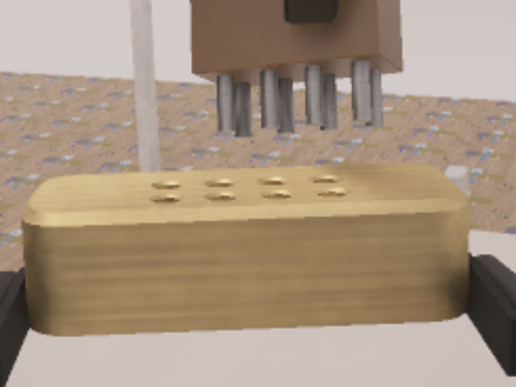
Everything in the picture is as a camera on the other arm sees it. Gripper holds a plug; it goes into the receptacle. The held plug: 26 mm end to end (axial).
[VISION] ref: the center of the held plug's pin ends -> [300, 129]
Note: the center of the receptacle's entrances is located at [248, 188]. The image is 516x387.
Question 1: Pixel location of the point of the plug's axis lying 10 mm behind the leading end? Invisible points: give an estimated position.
[298, 72]
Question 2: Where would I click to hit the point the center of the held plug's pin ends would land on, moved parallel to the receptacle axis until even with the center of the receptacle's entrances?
[300, 148]
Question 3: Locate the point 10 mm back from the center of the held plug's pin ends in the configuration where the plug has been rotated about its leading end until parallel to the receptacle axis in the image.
[299, 72]
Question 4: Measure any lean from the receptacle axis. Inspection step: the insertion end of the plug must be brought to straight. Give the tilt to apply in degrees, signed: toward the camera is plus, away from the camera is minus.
-19°
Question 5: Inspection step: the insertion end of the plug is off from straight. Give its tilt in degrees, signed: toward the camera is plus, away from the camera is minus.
19°
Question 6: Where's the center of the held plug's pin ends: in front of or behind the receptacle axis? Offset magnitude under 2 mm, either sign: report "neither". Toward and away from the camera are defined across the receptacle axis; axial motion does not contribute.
Behind
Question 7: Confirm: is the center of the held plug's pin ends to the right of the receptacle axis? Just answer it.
Yes
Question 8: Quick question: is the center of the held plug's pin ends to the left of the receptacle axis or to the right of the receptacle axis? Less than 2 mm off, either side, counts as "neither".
Right
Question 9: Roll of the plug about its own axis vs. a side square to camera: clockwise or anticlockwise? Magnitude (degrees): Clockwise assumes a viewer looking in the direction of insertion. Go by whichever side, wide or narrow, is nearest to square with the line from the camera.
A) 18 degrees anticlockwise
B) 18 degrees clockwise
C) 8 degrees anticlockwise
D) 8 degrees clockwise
B
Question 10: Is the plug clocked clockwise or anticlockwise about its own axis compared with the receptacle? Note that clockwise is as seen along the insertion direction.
Clockwise
